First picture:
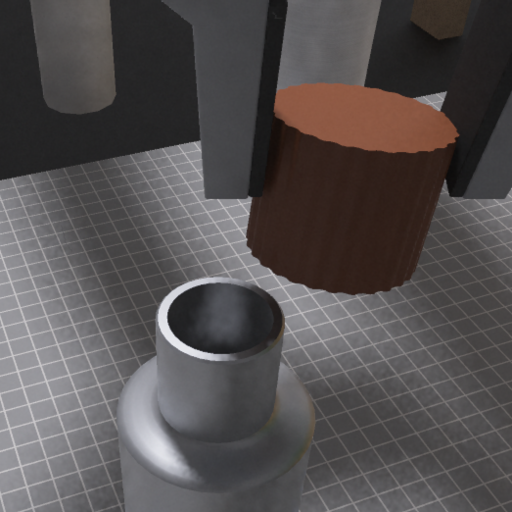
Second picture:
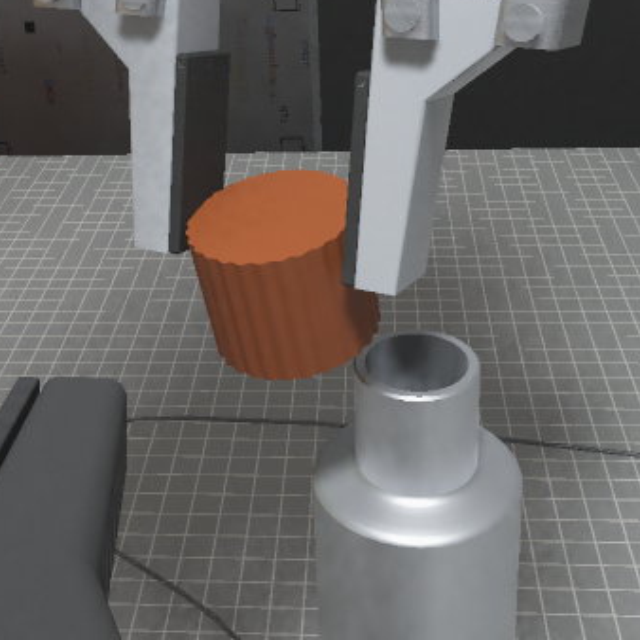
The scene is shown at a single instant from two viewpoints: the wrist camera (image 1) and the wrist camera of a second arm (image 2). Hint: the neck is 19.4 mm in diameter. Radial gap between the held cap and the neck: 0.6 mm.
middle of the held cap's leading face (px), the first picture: [330, 248]
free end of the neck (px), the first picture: [220, 316]
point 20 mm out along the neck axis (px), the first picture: [225, 202]
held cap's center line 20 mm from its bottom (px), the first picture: [362, 116]
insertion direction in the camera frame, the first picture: [0.00, 0.69, 0.72]
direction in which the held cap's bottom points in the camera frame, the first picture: [-0.09, 0.78, 0.62]
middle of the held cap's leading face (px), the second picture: [297, 325]
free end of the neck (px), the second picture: [416, 361]
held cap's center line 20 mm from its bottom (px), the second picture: [272, 215]
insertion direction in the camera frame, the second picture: [0.05, 0.91, 0.40]
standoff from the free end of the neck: 7 mm
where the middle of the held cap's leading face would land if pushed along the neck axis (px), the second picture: [299, 364]
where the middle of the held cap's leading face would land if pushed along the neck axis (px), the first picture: [323, 285]
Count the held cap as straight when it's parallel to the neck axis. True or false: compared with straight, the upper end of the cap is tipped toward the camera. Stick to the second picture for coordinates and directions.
True
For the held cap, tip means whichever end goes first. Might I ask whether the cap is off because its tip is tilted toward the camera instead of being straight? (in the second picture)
No
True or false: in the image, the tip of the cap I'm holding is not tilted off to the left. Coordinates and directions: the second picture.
True
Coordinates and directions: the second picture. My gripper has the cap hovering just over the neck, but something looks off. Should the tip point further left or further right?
Further left.
